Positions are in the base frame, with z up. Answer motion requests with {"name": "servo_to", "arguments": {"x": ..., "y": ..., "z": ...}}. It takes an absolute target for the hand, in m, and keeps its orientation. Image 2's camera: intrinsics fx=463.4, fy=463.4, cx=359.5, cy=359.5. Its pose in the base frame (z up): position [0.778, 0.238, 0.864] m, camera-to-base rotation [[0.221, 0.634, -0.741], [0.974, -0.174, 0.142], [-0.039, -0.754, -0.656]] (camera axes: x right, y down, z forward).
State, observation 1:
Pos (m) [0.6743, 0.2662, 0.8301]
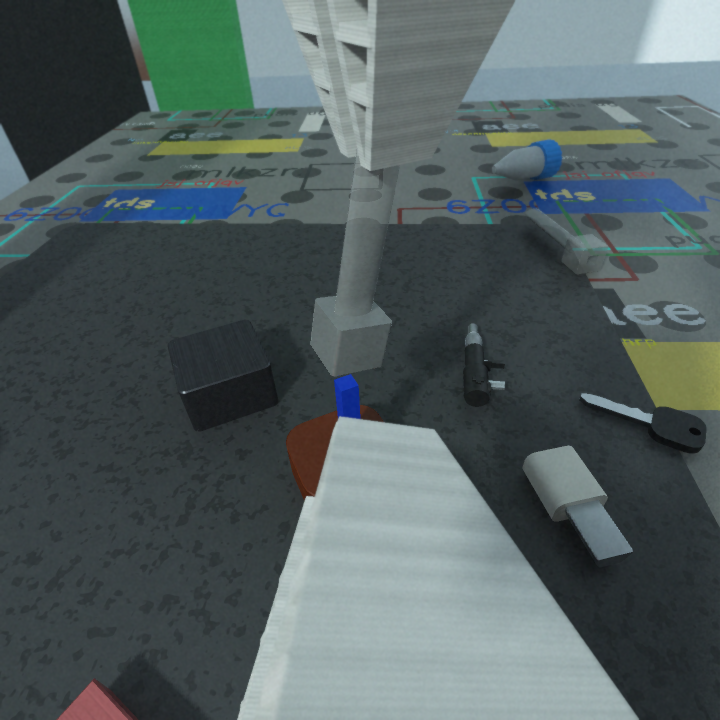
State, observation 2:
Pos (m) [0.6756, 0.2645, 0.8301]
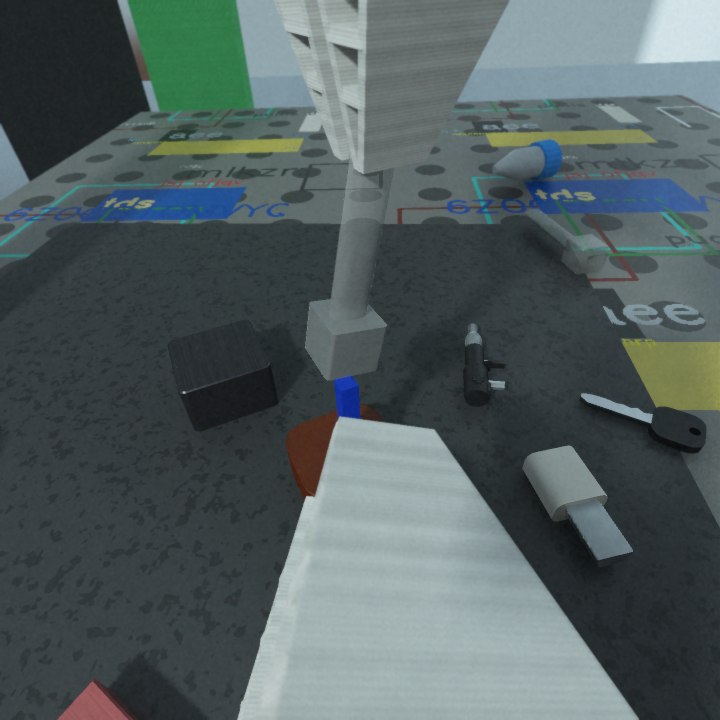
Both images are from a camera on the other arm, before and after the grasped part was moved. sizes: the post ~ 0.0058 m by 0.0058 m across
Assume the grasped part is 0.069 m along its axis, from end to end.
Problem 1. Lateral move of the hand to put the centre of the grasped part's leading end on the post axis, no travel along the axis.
{"name": "servo_to", "arguments": {"x": 0.6748, "y": 0.2657, "z": 0.8301}}
